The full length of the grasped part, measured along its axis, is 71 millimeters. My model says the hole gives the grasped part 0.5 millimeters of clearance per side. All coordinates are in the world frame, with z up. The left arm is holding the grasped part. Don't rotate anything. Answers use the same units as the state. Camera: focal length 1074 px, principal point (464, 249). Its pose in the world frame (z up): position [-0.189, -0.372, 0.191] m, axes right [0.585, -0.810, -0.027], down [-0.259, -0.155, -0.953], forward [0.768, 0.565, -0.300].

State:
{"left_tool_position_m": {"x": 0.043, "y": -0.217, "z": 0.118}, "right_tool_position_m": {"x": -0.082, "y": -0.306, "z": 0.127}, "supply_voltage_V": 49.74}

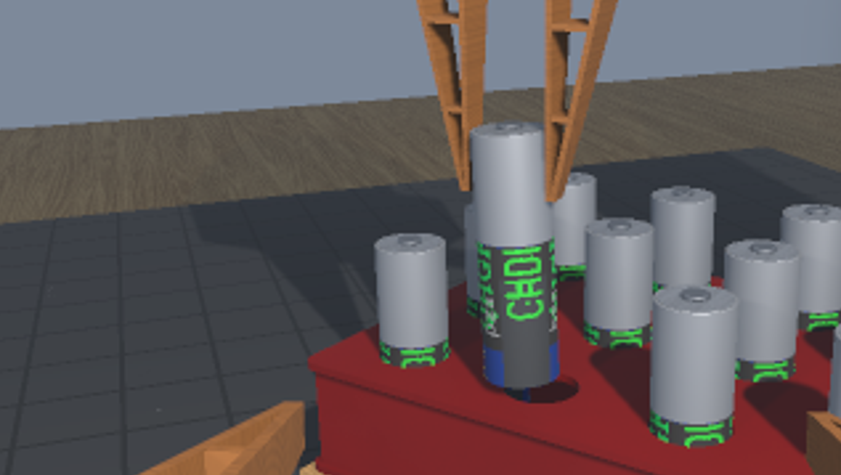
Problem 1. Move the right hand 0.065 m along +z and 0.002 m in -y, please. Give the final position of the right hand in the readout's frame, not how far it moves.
{"x": -0.082, "y": -0.308, "z": 0.192}
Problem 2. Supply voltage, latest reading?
49.74 V
